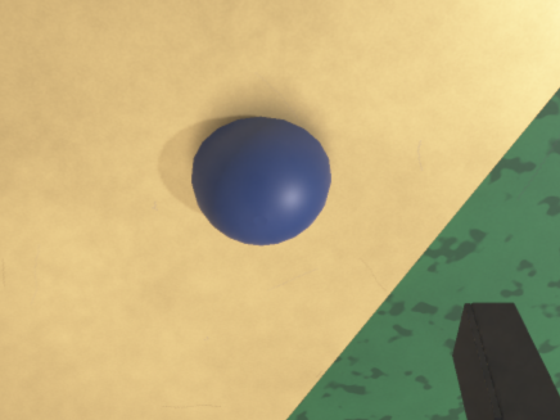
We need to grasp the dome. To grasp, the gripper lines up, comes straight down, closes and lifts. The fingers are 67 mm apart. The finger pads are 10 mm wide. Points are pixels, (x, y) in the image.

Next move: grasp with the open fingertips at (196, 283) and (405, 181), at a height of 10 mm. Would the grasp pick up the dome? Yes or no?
No
